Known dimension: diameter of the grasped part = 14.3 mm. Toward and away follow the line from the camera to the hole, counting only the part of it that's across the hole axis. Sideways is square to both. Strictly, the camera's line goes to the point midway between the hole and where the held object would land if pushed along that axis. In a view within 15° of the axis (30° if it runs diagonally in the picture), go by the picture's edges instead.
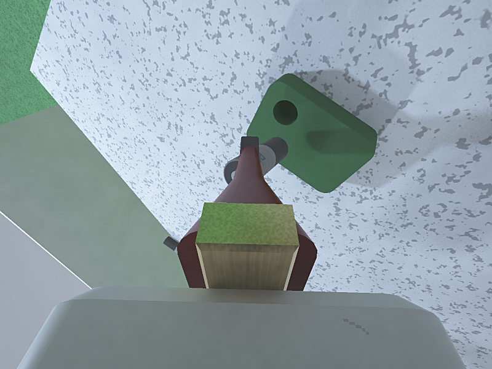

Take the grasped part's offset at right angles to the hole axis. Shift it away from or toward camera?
Toward
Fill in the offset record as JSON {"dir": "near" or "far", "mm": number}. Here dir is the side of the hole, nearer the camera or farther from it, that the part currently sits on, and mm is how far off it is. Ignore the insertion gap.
{"dir": "far", "mm": 14.1}
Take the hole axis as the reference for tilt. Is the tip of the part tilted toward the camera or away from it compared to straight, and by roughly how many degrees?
Away from the camera, 15°
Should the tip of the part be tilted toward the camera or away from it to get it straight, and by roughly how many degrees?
Toward the camera, 15°
